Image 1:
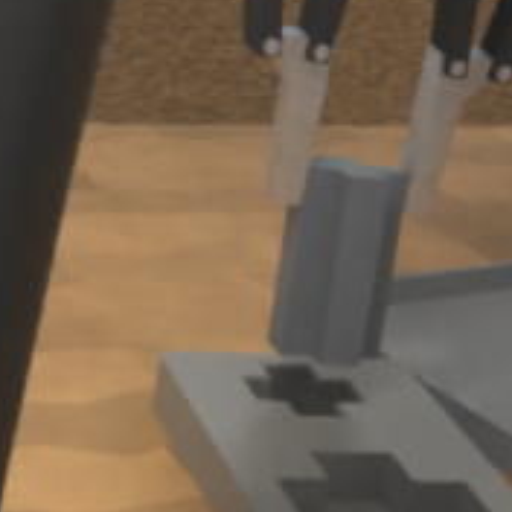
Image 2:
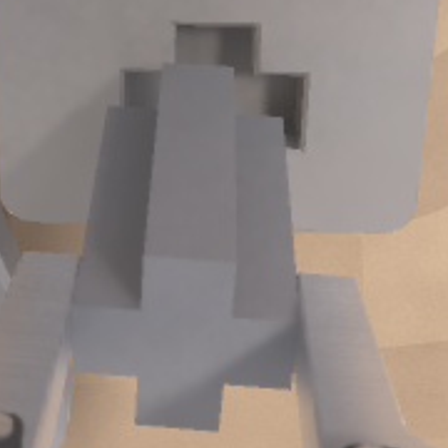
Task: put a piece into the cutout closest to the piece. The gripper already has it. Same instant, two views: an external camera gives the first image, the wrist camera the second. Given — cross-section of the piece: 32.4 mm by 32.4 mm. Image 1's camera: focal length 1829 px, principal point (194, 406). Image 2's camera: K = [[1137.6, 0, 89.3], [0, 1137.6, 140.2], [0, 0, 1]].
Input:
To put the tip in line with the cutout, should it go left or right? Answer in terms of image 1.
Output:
left

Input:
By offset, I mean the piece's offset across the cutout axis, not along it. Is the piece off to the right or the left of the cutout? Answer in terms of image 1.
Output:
It's off to the right.

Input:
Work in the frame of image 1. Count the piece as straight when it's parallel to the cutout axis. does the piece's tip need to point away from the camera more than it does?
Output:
yes

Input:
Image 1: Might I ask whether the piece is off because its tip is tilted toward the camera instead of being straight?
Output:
Yes

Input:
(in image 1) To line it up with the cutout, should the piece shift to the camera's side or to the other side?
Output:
the camera's side

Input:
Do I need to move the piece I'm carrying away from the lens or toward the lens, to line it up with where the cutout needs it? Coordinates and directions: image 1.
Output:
I need to move it toward the lens.

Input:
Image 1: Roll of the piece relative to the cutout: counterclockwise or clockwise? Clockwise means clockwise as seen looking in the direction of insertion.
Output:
clockwise
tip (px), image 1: (322, 350)
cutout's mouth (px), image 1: (303, 389)
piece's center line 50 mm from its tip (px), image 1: (347, 192)
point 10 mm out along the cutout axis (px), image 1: (310, 360)
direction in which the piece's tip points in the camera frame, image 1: [-0.13, 0.95, 0.29]
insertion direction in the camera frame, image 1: [-0.18, 0.89, 0.42]
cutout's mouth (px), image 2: (212, 112)
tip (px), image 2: (192, 140)
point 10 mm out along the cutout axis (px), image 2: (212, 131)
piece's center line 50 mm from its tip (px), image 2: (184, 313)
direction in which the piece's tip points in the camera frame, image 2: [0.10, -0.52, 0.85]
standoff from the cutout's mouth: 13.1 mm
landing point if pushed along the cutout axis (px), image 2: (193, 115)
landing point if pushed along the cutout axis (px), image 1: (313, 388)
